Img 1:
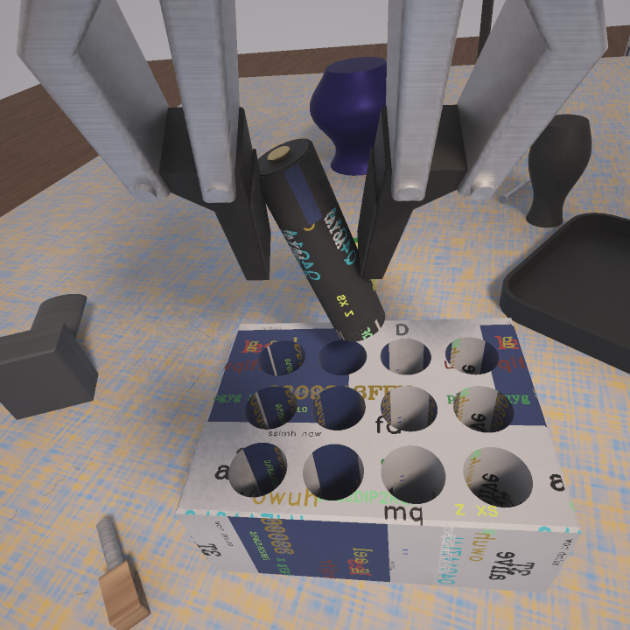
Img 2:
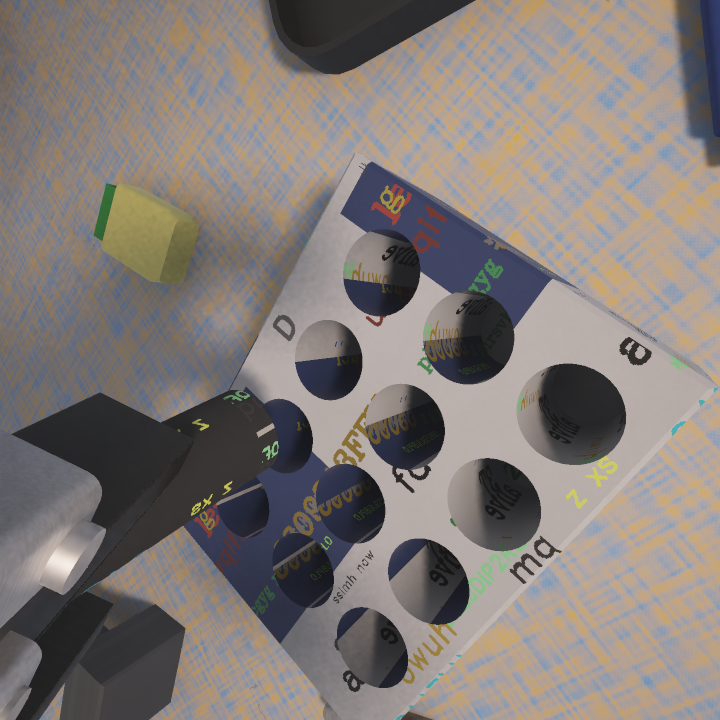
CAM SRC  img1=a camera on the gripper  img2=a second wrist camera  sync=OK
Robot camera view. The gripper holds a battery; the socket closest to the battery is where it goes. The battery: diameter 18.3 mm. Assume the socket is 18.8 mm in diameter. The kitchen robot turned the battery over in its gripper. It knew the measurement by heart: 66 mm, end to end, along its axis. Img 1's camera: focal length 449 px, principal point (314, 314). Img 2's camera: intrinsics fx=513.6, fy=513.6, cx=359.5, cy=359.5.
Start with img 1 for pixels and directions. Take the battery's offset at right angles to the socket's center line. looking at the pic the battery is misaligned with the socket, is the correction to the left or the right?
to the left
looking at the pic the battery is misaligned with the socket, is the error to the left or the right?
to the right
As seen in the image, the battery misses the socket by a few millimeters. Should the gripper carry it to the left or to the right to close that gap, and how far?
To the left, 8 mm
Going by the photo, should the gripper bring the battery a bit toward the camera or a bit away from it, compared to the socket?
A bit away from the camera, 2 mm.
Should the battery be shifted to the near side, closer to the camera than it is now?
No
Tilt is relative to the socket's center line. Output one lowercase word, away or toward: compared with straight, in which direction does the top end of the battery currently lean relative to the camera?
toward
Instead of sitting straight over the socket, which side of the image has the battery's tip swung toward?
Right
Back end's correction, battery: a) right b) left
a
